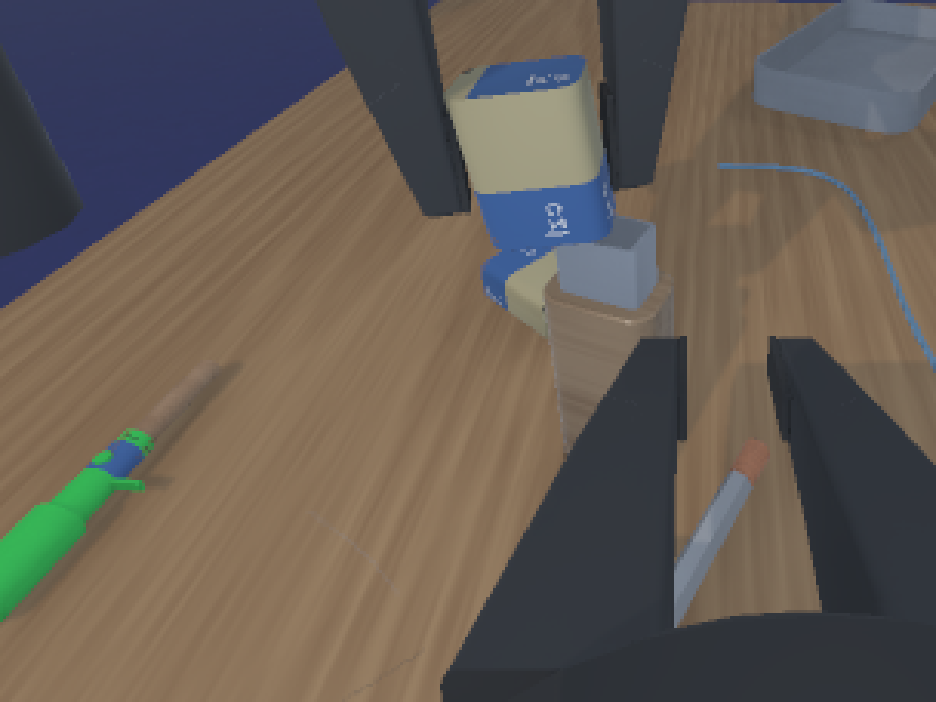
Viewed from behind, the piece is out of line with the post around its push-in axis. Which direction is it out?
Counterclockwise

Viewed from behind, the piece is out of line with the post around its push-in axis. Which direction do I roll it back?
Clockwise

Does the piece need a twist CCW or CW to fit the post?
It needs a 22° twist CW.

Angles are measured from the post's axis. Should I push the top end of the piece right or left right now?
Right

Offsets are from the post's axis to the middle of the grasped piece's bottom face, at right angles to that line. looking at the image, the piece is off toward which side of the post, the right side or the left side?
the left side

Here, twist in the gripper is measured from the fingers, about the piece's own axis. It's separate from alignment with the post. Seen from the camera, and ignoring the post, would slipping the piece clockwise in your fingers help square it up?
No

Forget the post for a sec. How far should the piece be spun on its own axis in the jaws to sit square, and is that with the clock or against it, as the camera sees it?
16 degrees against the clock
